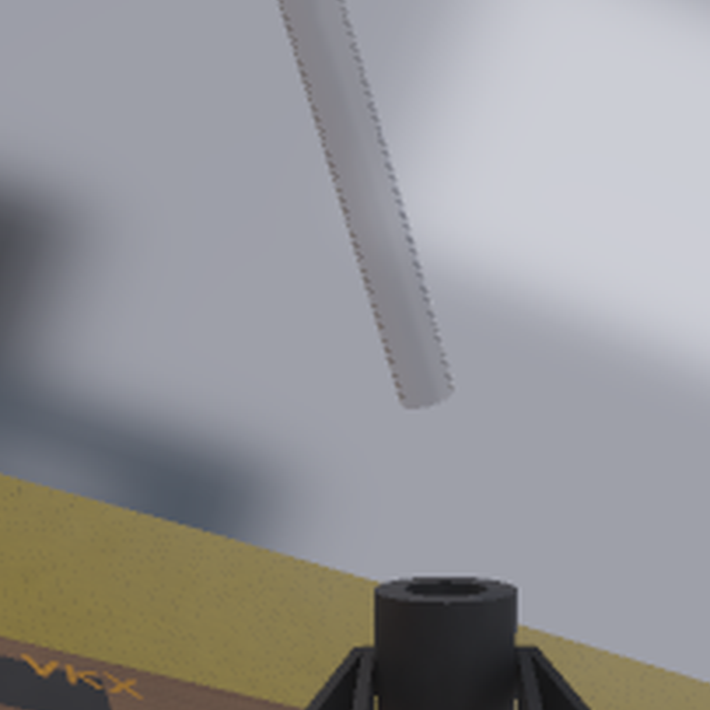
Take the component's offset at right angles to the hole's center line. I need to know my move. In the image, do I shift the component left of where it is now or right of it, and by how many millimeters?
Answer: Right of it, 2.7 mm
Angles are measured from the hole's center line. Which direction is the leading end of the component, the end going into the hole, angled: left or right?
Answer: right
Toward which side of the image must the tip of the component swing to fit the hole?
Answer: Left
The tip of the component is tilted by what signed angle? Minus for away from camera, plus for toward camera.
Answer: -20°
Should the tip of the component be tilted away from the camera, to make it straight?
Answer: No
